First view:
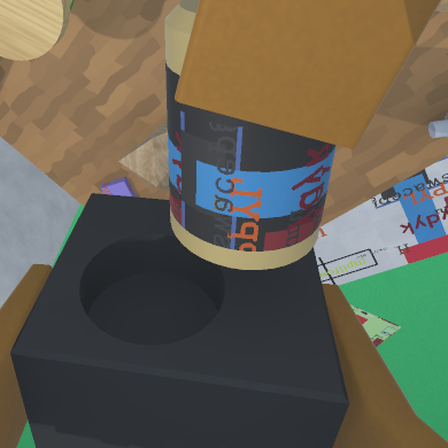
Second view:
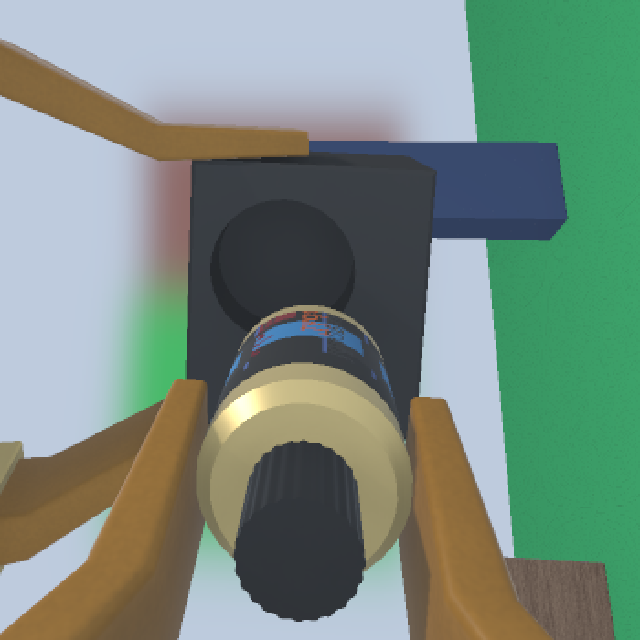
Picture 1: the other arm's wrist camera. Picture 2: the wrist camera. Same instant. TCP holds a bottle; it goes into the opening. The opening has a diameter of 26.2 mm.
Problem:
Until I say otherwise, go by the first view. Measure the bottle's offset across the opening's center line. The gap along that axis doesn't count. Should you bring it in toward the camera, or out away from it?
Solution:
In toward the camera

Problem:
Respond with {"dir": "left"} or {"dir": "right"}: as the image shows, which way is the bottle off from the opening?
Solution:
{"dir": "right"}

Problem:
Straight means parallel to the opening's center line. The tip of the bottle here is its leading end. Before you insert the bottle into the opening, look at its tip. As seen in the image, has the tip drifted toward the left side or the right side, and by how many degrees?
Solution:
The right side, 2 degrees
